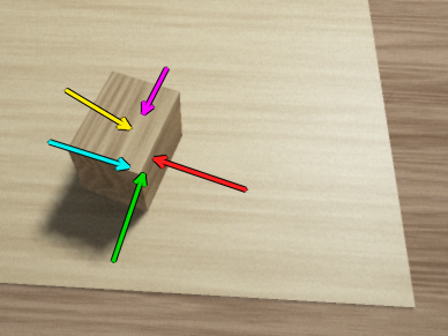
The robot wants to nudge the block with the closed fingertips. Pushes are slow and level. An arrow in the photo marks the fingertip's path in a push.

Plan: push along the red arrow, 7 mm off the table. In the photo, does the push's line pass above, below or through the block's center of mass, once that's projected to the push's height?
Through it

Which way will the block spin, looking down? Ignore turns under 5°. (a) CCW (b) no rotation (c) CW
b
